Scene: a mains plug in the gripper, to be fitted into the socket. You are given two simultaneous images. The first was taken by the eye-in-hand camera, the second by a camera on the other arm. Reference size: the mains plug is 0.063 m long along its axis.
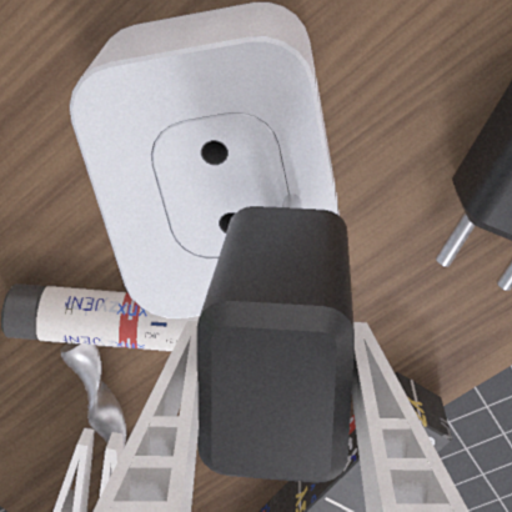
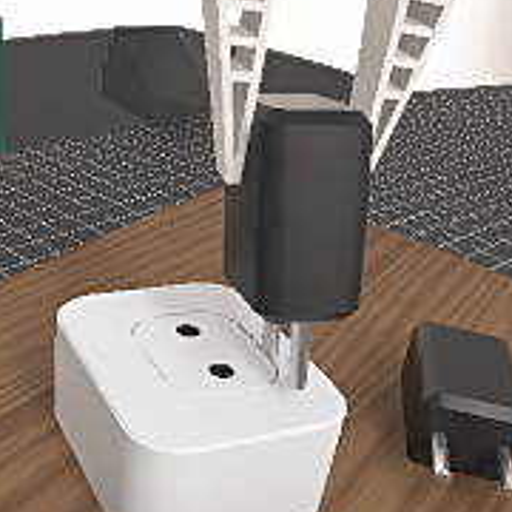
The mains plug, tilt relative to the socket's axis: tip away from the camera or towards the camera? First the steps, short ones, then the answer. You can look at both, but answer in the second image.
If it were straight, the mains plug would be seen about 59° from end-on
It's seen about 65° from end-on
Its back end leans 65 - 59 = 6° away from the camera, so its tip points towards the camera
=> towards
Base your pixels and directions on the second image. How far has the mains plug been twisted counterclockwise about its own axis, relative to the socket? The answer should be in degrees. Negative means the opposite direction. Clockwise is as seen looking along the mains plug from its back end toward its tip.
-12
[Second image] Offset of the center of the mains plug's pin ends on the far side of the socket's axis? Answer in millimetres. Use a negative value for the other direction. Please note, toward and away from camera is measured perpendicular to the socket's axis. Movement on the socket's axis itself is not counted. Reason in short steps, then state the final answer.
The second image: tip at [282, 369], socket at [204, 350]
The first image: tip at [291, 239], socket at [223, 189]
Let g be the gap along the axis, d the offset away from the second image's camera, and s the offset to the right in the second image
s ≈ 19.5 mm
In the second image it looks -1.9 mm out along the axis: 0.86 g + 0.51 d - 0.03 s = -1.9
In the first image it looks 9.4 mm out along the axis: 0.48 g - 0.86 d + 0.2 s = 9.4
Solving: g = 1.7 mm, d = -5.4 mm
=> -5.4
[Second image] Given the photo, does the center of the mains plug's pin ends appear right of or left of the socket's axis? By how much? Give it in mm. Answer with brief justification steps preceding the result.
Tip at [282, 369], socket at [204, 350]
Gap along the axis ≈ 1.7 mm
Pushed straight in, it lands at [281, 376]
Its miss has a component of 80.5 px right
Scale that way ≈ 4.13 px/mm
Offset = 80.5 / 4.13 = 19.5 mm
=> right, 19.5 mm
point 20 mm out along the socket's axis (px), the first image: [216, 234]
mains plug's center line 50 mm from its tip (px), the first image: [277, 357]
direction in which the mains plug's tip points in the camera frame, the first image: [0.08, -0.28, 0.96]
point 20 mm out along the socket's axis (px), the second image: [214, 277]
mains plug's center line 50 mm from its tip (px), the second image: [294, 160]
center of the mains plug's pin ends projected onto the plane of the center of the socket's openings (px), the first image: [291, 235]
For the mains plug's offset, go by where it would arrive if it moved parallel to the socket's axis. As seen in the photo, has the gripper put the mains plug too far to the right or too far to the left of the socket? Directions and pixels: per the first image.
It has put it too far to the right.
